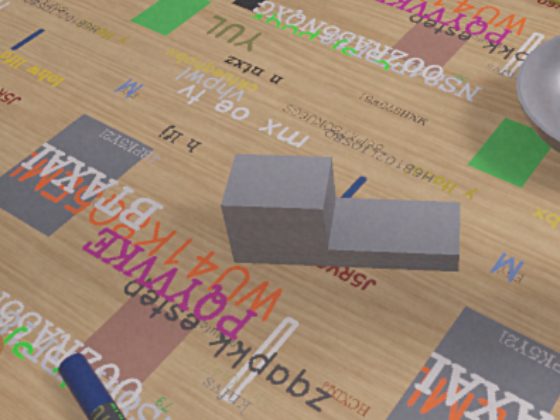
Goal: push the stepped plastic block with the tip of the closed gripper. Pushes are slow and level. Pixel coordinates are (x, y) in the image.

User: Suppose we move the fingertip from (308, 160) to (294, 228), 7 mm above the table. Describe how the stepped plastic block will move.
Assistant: It slides, and turns counterclockwise by about 25° (seen from above).
